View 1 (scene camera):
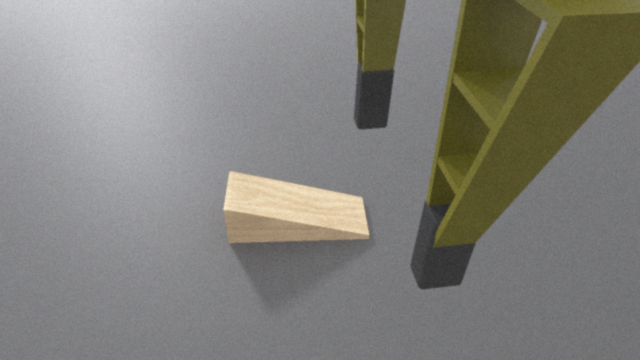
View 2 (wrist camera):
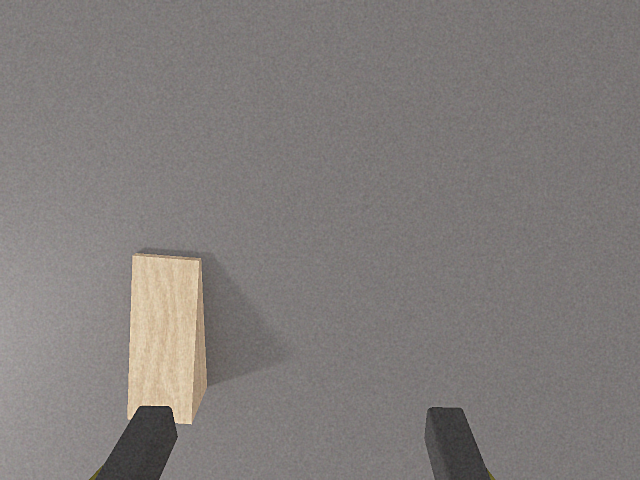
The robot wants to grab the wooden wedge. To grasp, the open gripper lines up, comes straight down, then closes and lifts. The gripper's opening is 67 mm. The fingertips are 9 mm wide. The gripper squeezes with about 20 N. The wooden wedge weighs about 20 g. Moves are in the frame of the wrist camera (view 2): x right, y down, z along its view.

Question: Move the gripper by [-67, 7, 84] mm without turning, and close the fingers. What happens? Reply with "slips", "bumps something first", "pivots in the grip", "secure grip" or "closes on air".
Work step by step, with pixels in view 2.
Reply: Open fingertips: [102, 355] and [238, 355]
Their height above the table: 11 mm
Way in: clear.
The fingers overlap it by 7 mm from their tips.
Width at the pads: 31 mm
Once gripped, the pads press on it about 5° from head-on.
Weight: about 20 g
Center of mass: [168, 352], 0 mm horizontally from the middle of where it's gripped
The pads can hold that.
Answer: secure grip

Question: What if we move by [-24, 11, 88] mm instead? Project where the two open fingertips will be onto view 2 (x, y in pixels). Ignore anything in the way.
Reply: [192, 360] and [327, 360]

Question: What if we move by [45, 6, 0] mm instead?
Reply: [343, 443] and [596, 445]

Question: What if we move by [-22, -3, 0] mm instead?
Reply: [96, 410] and [343, 411]

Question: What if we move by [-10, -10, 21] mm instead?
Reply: [169, 360] and [376, 360]

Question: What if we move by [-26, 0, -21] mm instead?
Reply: [21, 465] and [328, 469]
